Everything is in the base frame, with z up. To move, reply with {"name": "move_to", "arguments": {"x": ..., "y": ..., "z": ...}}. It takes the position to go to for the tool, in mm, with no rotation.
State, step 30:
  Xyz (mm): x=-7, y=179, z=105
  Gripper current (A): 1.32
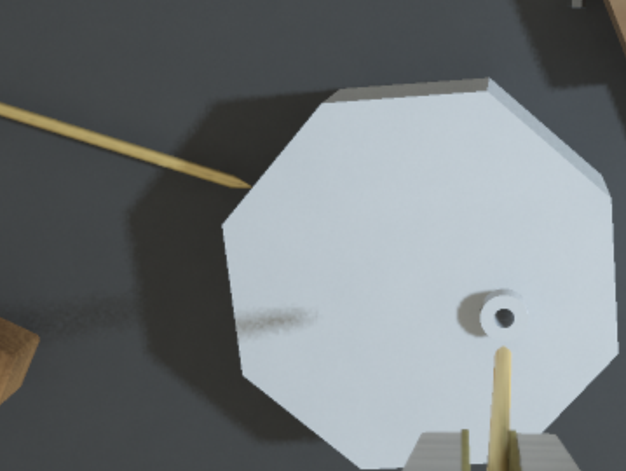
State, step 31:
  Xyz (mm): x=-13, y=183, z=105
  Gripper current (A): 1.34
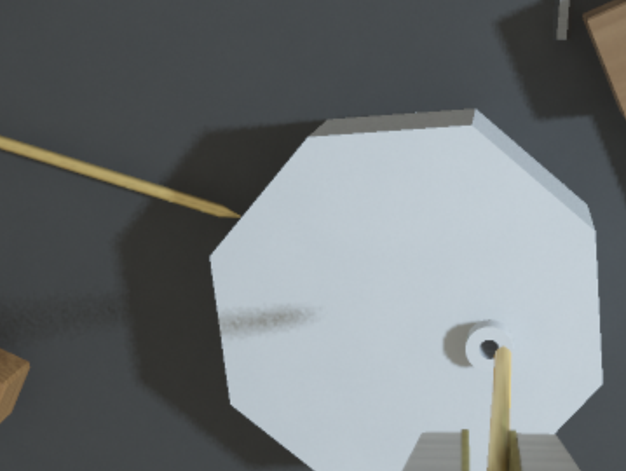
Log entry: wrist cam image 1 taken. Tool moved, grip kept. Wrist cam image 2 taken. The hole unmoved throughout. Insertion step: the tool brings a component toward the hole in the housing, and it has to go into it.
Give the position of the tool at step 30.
x=-7, y=179, z=105

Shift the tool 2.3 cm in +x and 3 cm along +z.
{"name": "move_to", "arguments": {"x": 10, "y": 183, "z": 135}}
